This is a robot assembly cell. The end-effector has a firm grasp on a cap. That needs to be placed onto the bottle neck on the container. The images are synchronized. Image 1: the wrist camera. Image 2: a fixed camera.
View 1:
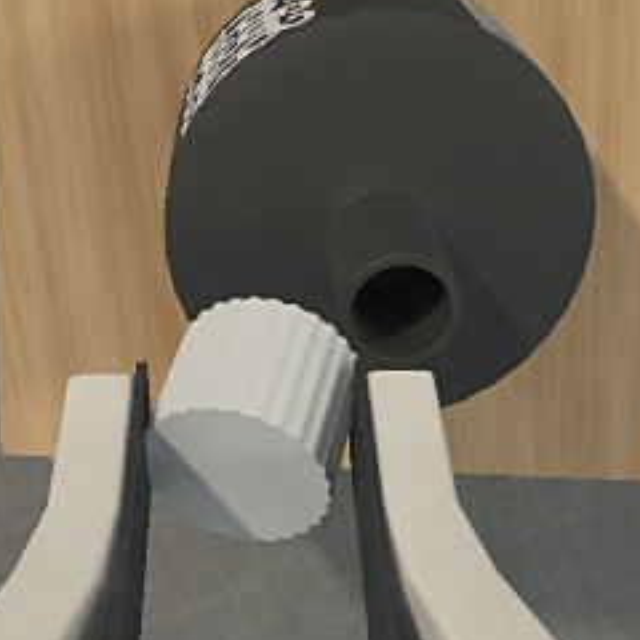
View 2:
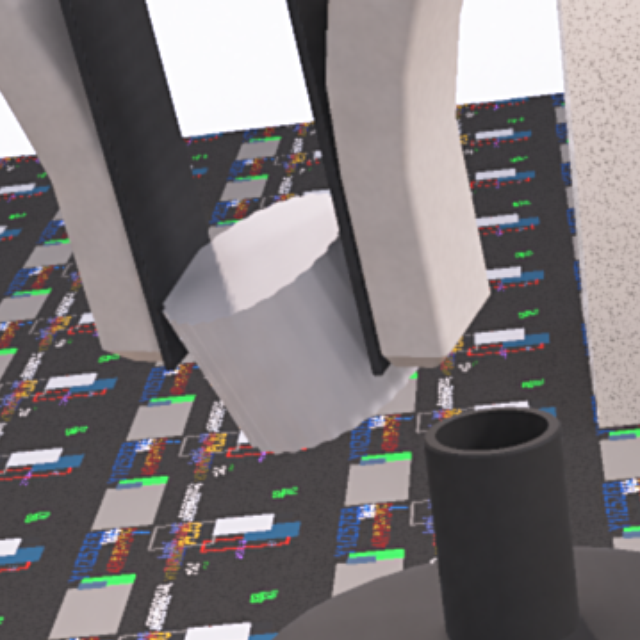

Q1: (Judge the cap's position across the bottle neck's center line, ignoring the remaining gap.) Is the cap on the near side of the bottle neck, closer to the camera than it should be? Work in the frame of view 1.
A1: No
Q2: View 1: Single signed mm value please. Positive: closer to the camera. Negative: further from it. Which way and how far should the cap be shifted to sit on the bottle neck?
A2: 1.2
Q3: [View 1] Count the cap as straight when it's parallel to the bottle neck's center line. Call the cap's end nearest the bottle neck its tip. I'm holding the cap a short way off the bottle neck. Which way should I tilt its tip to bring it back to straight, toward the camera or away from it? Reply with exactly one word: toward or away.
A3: away
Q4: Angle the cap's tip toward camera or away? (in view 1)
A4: away
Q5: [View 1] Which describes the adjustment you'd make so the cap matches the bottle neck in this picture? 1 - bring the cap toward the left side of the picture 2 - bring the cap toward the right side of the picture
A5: 2
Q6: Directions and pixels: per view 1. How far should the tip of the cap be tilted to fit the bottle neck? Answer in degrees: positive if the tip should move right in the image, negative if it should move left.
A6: -18°
